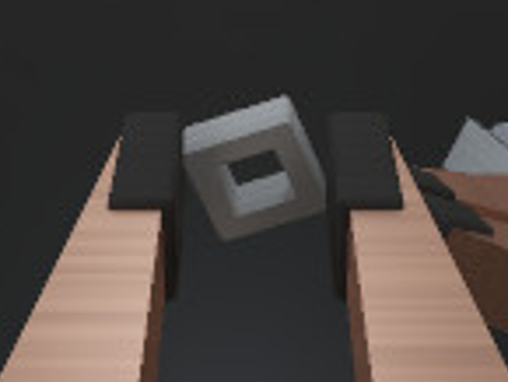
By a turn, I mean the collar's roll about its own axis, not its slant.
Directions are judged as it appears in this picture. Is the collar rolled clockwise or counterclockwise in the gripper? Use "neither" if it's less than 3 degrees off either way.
counterclockwise

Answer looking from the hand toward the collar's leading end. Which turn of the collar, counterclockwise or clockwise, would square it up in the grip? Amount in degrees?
21 degrees clockwise

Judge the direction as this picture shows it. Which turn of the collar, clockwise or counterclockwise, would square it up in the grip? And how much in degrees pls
21 degrees clockwise

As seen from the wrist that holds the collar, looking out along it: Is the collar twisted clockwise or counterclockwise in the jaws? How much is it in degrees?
21 degrees counterclockwise
